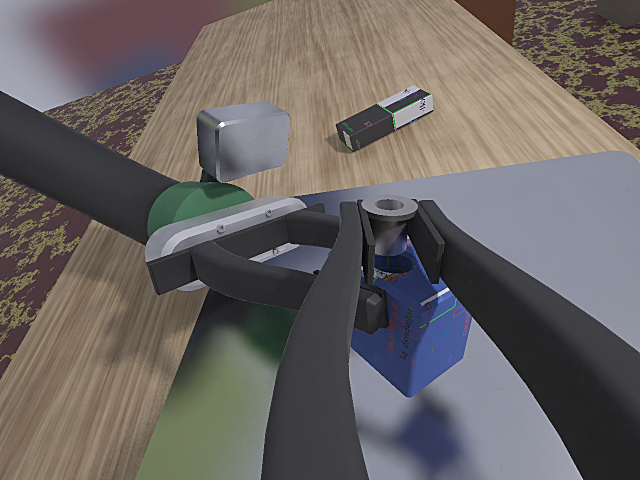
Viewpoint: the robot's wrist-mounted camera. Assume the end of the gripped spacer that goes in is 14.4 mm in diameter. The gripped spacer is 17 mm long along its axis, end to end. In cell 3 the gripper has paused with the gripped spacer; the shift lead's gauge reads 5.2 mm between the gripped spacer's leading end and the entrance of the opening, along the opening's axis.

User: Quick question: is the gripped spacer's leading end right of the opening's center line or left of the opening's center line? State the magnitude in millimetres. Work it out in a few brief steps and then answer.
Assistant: Leading end at (386,246), opening at (392,260)
Gap along the axis ≈ 5.2 mm
Pushed straight in, it lands at (385,258)
Its miss has a component of 7.5 px left
Scale that way ≈ 2.7 px/mm
Offset = 7.5 / 2.7 = 2.8 mm
Answer: Left, 2.8 mm
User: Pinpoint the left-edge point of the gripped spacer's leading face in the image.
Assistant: (367,244)
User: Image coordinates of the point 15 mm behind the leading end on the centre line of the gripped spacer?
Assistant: (388,209)
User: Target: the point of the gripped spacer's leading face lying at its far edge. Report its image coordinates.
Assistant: (387,237)
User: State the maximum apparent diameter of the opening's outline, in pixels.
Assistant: 41 px
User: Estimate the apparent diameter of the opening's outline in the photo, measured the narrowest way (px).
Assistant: 21 px
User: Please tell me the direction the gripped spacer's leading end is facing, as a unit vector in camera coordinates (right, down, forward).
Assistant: [0.03, 0.88, 0.47]
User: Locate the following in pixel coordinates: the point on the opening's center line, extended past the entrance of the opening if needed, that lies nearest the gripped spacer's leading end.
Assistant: (393,248)
